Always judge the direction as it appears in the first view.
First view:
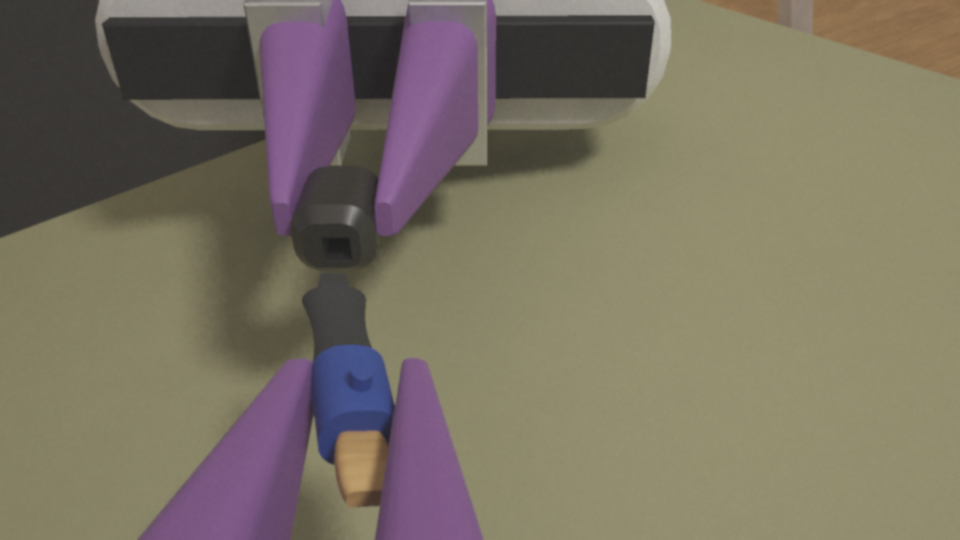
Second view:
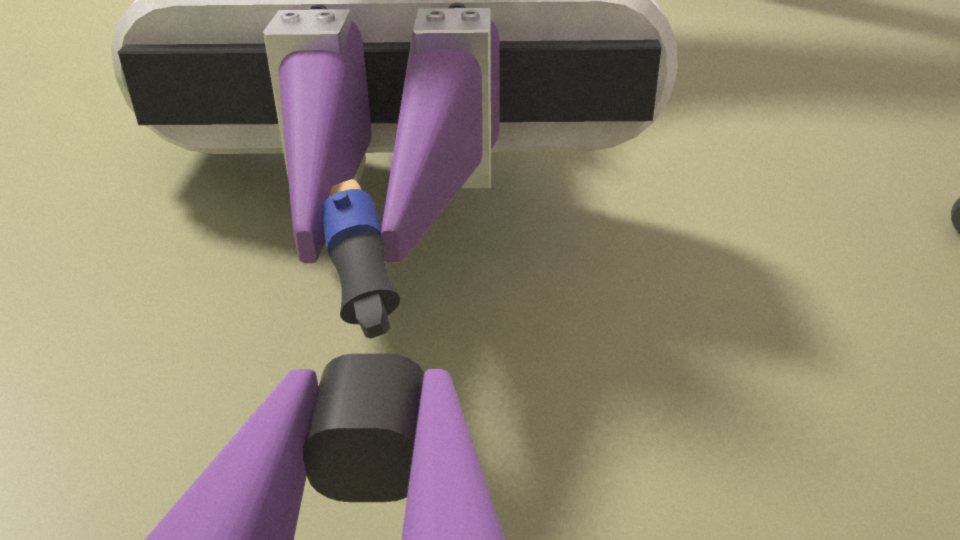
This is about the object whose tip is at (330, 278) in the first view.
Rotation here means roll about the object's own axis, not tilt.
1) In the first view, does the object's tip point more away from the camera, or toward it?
away
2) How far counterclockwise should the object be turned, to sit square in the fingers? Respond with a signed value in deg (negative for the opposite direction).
13
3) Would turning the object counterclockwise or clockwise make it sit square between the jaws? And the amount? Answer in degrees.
counterclockwise, 13°
